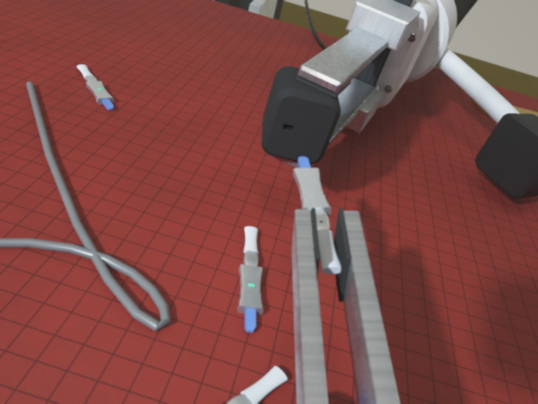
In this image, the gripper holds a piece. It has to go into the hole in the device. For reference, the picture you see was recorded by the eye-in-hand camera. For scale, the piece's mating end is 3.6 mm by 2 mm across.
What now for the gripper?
Tilt the piece's rear end 6° to the left and 2° nearer to the camera, pivoting on its tip. Roll it 11° clockwise, as seen from its rear end. Move the piece 4.6 mm to the left and 1.8 mm nearer to the camera. Then guide it straight in.
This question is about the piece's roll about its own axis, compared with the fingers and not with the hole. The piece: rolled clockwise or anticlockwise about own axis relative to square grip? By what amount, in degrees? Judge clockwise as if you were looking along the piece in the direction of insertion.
Can't tell exactly from this view: probably between 23° clockwise and 7° anticlockwise. A closer look or another angle would help.
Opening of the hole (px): (288, 127)
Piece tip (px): (302, 157)
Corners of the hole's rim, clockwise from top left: (284, 123), (294, 126), (292, 131), (282, 129)
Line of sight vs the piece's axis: 36°
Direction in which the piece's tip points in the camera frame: [-0.10, -0.64, 0.76]
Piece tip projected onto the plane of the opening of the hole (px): (300, 131)
